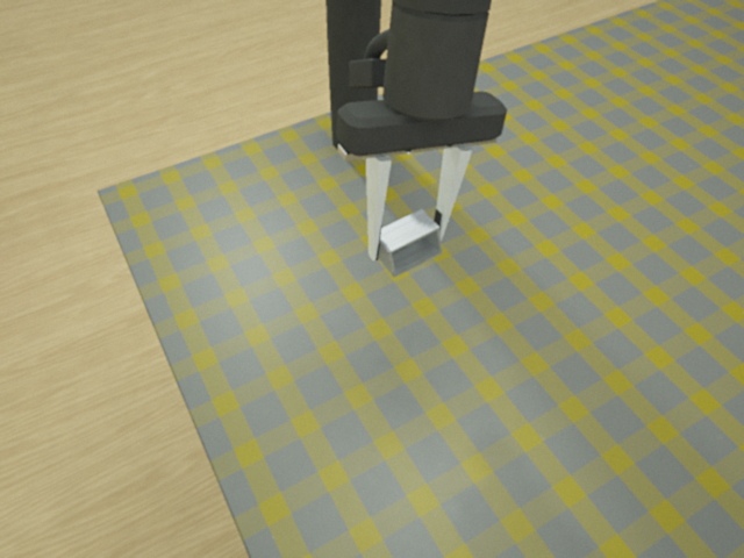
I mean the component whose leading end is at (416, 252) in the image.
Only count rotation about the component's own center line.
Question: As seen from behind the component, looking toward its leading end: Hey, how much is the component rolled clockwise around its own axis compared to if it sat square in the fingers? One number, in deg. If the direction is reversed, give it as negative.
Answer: 17
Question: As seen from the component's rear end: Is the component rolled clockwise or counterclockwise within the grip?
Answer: clockwise
